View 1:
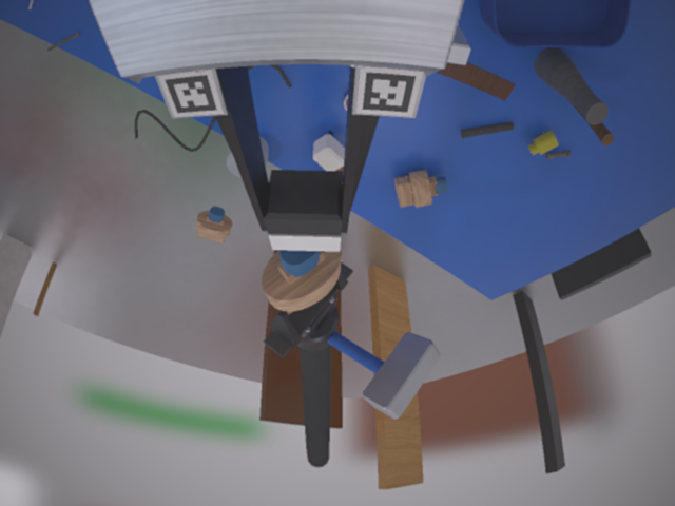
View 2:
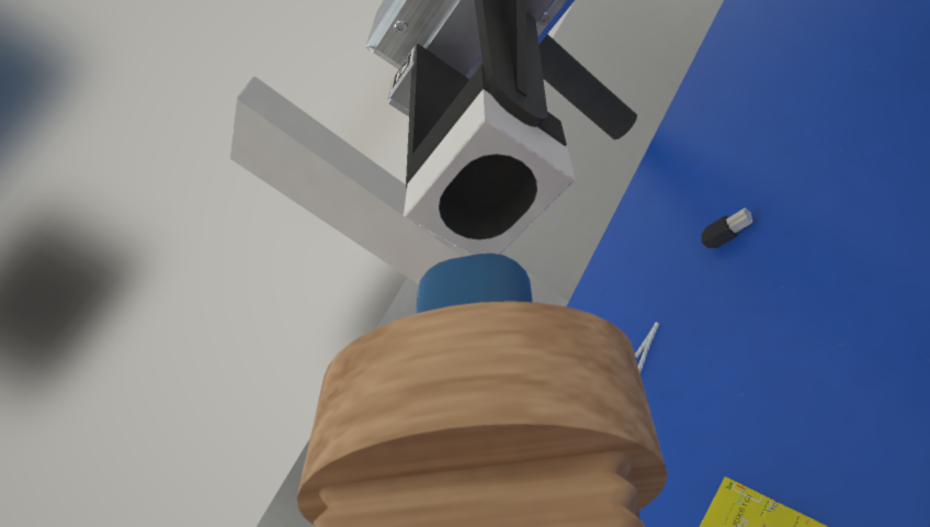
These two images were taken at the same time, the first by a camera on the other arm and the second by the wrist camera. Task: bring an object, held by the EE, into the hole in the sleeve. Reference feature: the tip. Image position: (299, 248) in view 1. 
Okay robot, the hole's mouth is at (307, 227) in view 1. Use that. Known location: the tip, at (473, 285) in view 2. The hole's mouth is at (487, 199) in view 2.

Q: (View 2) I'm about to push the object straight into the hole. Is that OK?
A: Not yet. Turn the object 41° counterclockwise, as seen from its tail end. Move the object 3.6 mm right and 5.0 mm towards the camera. Then push it straight in.
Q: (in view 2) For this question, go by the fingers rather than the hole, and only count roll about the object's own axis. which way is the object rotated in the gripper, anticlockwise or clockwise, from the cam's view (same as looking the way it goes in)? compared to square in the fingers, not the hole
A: anticlockwise
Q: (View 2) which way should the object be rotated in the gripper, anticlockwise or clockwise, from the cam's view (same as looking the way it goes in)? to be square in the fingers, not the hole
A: clockwise
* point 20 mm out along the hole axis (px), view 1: (309, 245)
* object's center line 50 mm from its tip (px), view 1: (304, 280)
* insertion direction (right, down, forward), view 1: [0.03, -0.45, -0.89]
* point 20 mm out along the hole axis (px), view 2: (489, 252)
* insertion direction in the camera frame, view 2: [0.00, -0.66, 0.75]
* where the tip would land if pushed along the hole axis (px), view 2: (472, 216)
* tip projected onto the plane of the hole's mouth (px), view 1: (295, 226)
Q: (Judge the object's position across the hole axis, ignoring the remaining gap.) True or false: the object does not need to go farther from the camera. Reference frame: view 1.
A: True
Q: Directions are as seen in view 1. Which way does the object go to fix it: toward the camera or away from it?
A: Toward the camera, 1.4 mm.
